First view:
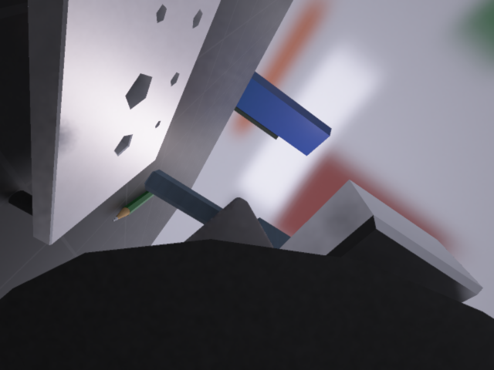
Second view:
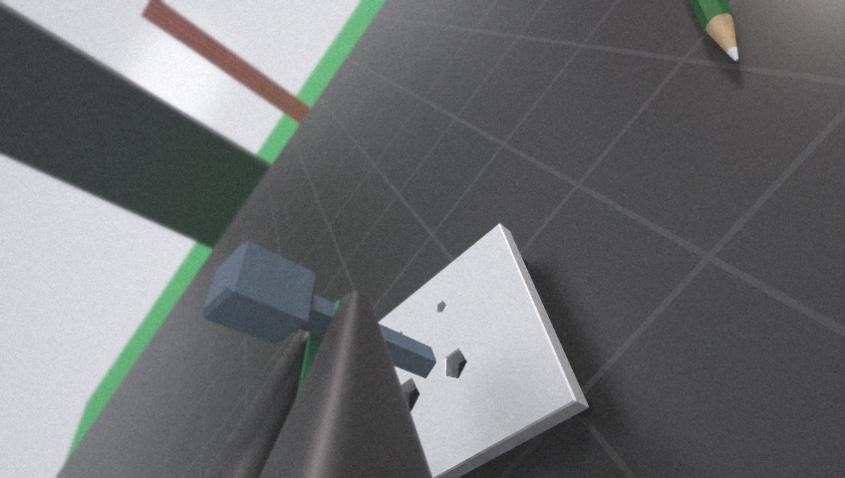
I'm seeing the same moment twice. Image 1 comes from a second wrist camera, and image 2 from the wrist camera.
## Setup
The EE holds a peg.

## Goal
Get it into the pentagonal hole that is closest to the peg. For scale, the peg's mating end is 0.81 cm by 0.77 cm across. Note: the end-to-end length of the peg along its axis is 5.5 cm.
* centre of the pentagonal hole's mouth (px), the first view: (123, 144)
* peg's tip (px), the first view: (150, 178)
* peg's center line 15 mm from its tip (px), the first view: (189, 202)
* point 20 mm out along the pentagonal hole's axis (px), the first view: (175, 177)
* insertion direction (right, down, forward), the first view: [-0.83, -0.54, -0.14]
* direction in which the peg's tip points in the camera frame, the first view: [-0.83, -0.54, -0.14]
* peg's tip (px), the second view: (426, 363)
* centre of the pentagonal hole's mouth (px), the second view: (454, 364)
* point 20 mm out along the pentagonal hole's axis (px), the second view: (402, 342)
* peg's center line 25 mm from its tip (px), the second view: (349, 330)
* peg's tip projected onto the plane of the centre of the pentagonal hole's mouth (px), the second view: (461, 378)
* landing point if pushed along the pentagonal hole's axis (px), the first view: (112, 154)

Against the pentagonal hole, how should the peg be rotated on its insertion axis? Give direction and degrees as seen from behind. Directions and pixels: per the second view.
Anticlockwise 9°

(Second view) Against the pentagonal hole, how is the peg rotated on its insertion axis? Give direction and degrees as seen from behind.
Clockwise 9°

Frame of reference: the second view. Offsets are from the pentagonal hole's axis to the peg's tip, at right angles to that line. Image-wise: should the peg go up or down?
Up

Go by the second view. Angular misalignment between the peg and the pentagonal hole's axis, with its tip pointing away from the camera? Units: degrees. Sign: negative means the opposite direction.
0

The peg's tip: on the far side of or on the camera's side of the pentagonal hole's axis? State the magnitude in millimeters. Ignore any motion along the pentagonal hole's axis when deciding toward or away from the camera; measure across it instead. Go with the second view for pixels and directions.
4.7 mm to the camera's side

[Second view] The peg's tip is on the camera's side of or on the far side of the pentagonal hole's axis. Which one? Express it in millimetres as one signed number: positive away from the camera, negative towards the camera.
-4.7

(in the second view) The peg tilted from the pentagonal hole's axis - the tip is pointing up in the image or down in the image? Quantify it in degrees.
0°

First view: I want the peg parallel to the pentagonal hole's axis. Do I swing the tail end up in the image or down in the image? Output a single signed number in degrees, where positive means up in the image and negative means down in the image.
0
